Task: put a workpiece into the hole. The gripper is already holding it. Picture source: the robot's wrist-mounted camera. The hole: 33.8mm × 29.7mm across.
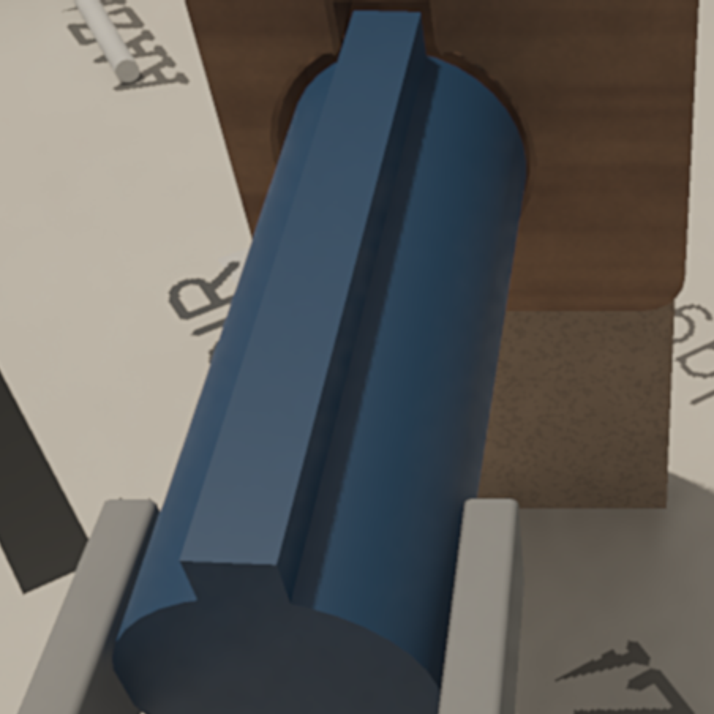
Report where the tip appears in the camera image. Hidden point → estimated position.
(409, 159)

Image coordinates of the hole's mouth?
(404, 159)

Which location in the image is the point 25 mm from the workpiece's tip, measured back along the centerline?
(373, 310)

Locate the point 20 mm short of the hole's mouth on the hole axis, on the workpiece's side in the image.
(386, 270)

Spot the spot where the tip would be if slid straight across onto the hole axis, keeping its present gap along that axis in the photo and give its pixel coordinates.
(398, 198)

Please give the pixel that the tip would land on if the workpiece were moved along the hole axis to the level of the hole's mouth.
(416, 119)

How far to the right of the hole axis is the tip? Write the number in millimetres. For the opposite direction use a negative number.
0.6

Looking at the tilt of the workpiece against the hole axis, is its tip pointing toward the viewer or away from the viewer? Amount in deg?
1° toward

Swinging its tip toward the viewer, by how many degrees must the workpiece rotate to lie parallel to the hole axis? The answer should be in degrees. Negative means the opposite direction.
-1

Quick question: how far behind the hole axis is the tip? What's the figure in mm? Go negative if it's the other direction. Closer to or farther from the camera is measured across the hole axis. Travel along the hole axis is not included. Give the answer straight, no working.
-5.6

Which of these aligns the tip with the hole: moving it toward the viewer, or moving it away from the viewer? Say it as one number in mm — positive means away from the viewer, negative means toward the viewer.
5.6
